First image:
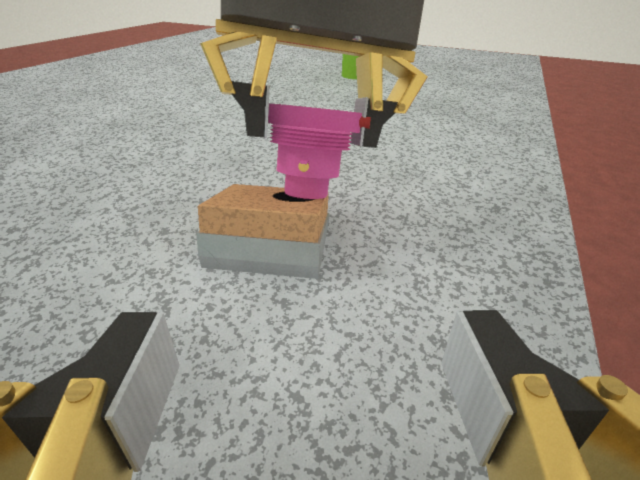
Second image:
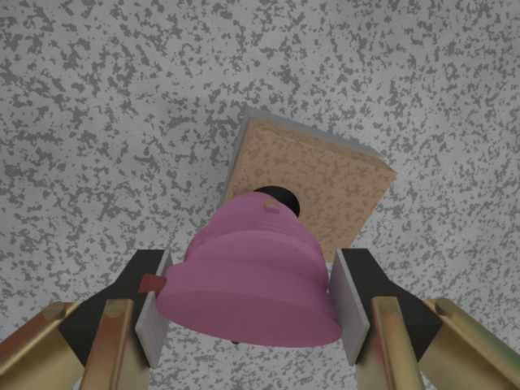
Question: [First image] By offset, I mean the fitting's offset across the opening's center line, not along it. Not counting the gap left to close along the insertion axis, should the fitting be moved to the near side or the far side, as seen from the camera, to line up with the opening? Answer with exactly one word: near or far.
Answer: near

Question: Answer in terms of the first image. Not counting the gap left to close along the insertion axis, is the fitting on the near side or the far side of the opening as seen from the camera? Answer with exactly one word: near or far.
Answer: far

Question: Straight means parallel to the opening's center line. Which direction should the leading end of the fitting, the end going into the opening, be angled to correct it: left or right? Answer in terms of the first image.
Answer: right

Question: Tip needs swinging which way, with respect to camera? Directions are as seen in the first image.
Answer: Away from the camera.

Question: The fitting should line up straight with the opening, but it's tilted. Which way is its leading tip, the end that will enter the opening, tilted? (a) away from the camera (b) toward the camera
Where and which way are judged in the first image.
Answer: b

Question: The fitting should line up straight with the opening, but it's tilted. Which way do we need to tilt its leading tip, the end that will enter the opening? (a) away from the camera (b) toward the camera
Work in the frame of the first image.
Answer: a

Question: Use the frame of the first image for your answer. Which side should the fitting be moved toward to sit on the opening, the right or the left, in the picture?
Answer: left

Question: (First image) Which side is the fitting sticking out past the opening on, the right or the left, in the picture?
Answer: right

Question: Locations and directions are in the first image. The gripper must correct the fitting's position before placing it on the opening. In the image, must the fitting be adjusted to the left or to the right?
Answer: To the left
